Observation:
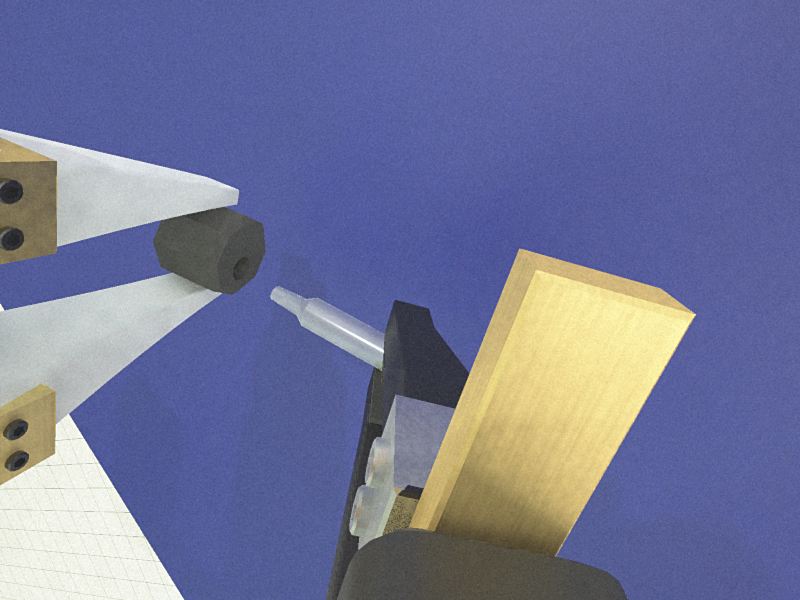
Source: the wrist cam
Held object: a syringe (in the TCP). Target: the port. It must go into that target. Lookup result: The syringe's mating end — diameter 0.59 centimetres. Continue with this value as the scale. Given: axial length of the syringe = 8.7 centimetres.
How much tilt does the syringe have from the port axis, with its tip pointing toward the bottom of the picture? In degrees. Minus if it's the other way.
-4

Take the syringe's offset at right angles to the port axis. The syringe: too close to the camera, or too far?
Too far

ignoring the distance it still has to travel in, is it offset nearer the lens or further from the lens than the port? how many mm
further from the lens, 2.9 mm

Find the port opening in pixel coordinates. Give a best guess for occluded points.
(241, 268)

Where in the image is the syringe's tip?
(275, 292)

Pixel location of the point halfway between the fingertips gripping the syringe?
(397, 350)

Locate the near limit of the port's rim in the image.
(235, 265)

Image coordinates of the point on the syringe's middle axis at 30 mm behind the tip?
(356, 337)

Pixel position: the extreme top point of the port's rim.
(247, 257)

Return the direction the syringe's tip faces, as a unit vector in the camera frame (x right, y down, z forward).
[-0.87, -0.45, 0.22]

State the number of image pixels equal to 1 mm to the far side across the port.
1.8

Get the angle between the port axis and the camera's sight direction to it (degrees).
58°

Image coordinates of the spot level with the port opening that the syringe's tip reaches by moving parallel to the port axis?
(242, 277)

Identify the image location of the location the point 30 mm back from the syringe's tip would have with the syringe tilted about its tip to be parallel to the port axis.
(359, 330)
